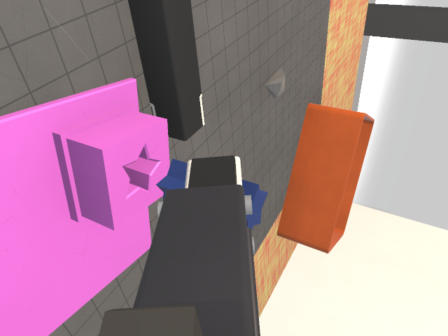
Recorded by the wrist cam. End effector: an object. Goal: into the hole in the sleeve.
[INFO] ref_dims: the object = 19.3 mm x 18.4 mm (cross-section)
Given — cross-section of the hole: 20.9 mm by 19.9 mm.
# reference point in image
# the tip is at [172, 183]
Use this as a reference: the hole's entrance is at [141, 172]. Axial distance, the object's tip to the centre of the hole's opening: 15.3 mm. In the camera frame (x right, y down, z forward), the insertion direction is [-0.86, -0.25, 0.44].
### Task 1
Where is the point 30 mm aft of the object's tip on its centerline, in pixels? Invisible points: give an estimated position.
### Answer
[241, 206]

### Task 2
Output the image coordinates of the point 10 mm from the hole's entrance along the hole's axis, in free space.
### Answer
[161, 179]

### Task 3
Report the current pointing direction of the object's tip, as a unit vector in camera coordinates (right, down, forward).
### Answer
[-0.86, -0.25, 0.44]

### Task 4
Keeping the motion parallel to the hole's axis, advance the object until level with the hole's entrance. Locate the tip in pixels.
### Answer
[141, 172]

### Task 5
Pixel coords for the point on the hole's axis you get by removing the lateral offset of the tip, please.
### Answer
[172, 183]

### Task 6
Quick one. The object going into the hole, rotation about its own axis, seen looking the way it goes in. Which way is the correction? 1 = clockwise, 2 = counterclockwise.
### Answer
1

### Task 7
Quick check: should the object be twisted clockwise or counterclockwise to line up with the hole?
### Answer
clockwise

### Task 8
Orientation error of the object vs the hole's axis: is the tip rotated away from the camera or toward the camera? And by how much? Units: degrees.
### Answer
0 deg

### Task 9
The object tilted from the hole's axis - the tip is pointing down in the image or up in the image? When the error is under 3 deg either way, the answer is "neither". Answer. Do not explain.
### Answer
neither

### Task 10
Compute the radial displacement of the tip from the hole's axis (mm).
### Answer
0 mm
